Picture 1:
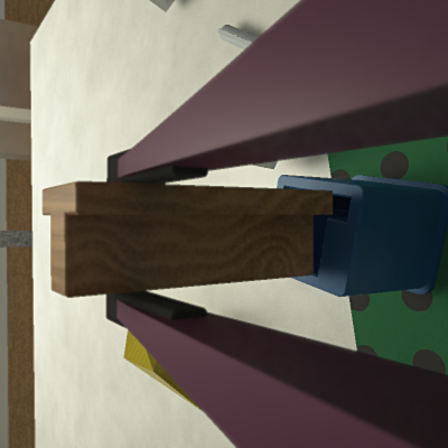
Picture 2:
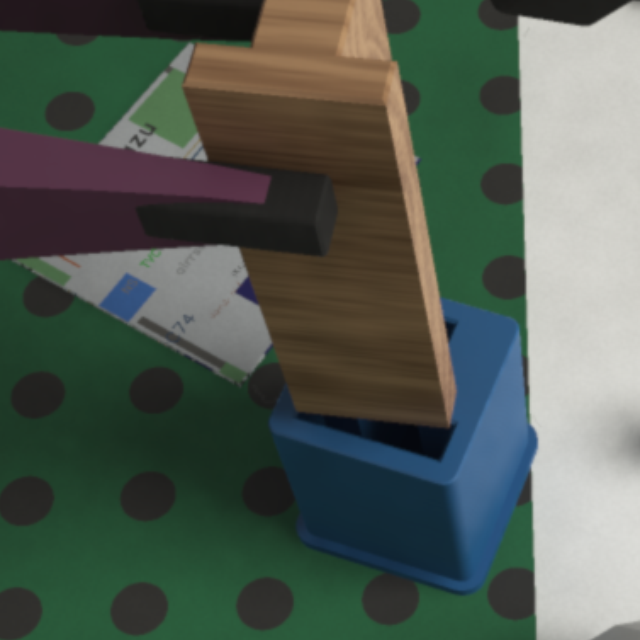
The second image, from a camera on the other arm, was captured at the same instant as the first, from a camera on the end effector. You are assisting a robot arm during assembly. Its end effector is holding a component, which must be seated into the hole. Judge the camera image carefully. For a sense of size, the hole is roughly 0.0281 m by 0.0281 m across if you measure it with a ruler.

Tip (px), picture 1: (299, 233)
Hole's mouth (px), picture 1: (308, 231)
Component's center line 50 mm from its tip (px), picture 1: (178, 236)
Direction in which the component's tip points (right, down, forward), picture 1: [0.88, -0.01, 0.47]
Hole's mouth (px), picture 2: (395, 373)
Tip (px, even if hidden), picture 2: (387, 355)
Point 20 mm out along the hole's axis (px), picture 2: (382, 315)
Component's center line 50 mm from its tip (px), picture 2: (345, 183)
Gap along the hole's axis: 5.6 mm
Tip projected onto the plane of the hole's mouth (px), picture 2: (391, 371)
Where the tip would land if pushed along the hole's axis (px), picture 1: (310, 233)

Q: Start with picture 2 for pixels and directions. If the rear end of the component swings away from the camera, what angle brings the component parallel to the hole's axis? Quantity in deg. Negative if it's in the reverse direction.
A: -1.0

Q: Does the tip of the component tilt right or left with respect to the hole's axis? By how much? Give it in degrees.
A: Right, 0.7 degrees

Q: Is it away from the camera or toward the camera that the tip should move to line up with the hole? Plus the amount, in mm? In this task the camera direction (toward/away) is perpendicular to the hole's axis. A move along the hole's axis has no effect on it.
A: Toward, 0.8 mm

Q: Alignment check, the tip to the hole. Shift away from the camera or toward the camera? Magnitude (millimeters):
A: Toward, 0.8 mm

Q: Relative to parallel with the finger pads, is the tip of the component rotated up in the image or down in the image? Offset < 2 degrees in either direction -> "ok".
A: ok

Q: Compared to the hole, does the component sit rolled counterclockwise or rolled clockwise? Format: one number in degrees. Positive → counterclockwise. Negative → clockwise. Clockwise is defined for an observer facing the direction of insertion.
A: 11.1

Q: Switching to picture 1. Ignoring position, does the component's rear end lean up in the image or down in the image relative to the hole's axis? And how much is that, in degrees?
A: Down, 0.7 degrees
